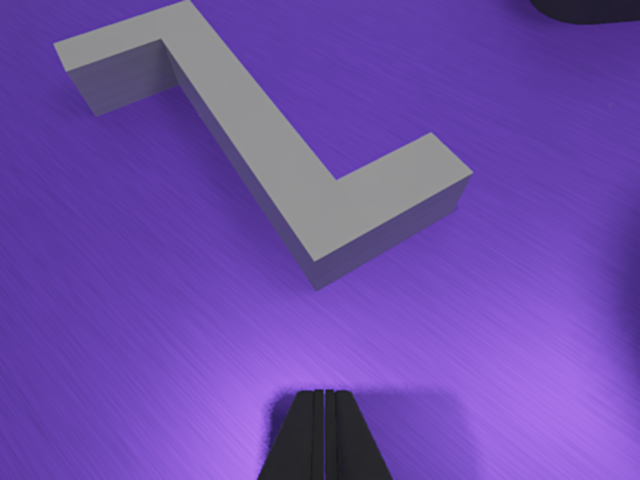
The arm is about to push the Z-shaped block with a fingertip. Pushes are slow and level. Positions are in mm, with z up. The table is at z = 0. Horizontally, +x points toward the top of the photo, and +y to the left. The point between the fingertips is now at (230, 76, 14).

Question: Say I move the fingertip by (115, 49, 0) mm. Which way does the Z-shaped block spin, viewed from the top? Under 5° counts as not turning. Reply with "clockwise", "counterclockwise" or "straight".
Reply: straight

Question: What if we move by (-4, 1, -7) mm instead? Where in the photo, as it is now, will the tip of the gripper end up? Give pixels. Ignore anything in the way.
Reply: (322, 419)
